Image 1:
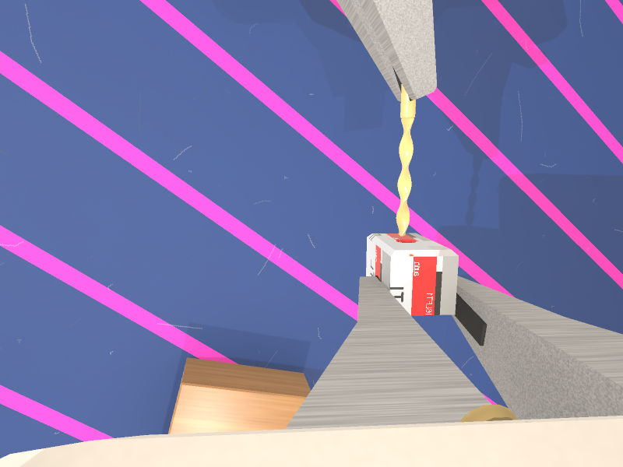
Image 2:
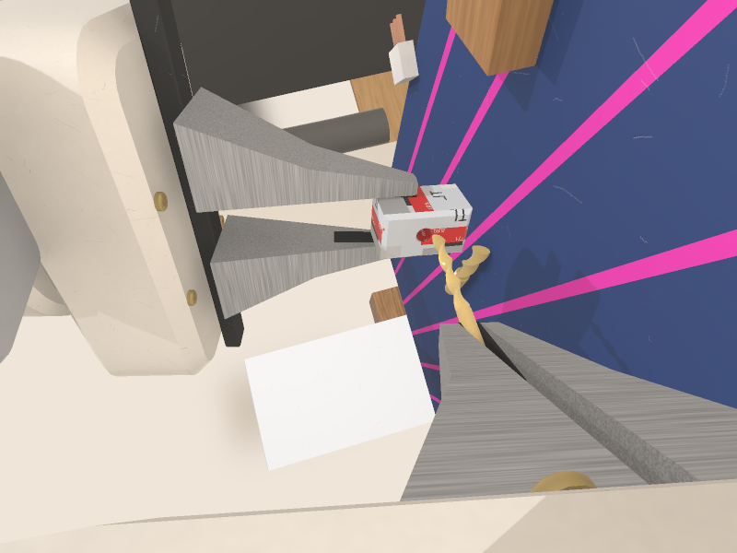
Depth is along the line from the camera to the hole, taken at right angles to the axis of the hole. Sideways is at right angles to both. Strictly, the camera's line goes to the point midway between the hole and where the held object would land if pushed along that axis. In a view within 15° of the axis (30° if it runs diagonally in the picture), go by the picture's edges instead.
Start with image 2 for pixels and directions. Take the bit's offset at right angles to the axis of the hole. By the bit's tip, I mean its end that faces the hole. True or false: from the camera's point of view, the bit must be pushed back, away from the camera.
False
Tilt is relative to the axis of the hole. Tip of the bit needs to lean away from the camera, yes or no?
No
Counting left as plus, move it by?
3.3 mm
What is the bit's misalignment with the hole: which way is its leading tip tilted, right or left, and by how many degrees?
Right, 5 degrees
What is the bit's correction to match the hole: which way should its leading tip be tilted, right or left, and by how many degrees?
Left, 5 degrees
